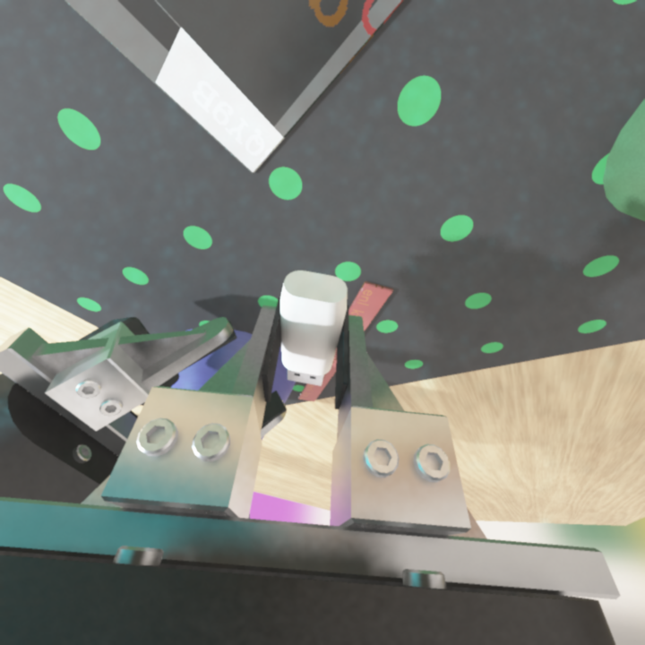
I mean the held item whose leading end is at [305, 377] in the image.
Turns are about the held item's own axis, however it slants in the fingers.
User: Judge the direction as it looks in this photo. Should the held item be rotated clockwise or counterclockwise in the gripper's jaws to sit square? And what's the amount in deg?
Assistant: 5° counterclockwise
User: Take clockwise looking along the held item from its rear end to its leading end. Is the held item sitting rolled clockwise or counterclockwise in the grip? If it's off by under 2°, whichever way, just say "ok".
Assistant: clockwise
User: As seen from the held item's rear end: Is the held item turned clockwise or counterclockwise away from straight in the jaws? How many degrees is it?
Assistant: 5° clockwise
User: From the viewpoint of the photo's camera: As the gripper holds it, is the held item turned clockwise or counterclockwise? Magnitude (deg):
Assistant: 5° clockwise
